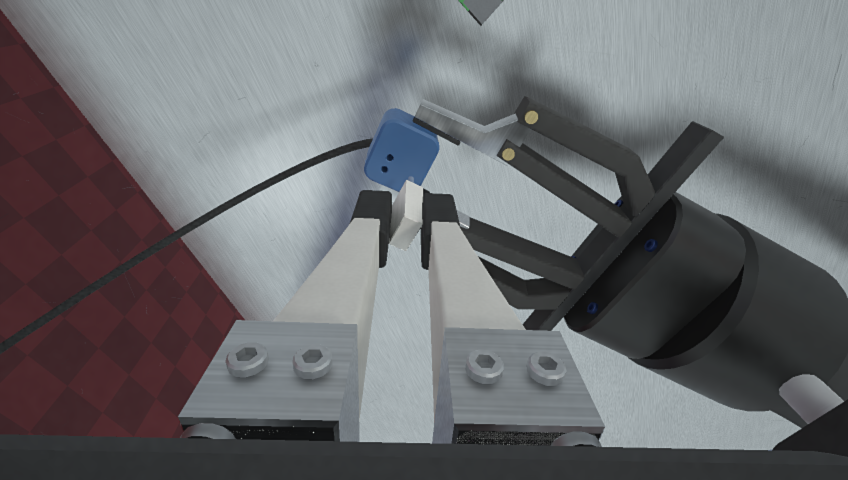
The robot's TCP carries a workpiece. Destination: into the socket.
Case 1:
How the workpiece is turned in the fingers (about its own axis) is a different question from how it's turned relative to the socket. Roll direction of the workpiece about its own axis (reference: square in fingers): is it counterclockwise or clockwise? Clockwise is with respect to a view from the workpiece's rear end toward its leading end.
Clockwise
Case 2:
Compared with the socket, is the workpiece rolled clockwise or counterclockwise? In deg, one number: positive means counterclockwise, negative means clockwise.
-2
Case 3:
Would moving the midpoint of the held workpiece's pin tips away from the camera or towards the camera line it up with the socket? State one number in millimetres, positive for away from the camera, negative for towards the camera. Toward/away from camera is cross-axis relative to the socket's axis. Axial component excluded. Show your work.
Leading end at (407, 184), socket at (387, 163)
Gap along the axis ≈ 11.9 mm
Pushed straight in, it lands at (407, 171)
Its miss has a component of 6.2 px away from the camera
Scale that way ≈ 2.49 px/mm
Offset = 6.2 / 2.49 = 2.5 mm
Final answer: -2.5
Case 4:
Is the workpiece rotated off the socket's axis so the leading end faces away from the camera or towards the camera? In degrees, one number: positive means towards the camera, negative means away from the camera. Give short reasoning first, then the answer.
If it were straight, the workpiece would be seen about 25° from end-on
It's seen about 27° from end-on
Its rear end leans 27 - 25 = 2° away from the camera, so its leading end points towards the camera
Final answer: 2
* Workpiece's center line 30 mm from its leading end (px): (405, 231)
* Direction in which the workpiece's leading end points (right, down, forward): [-0.01, -0.57, 0.82]
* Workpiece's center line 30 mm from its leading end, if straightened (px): (407, 227)
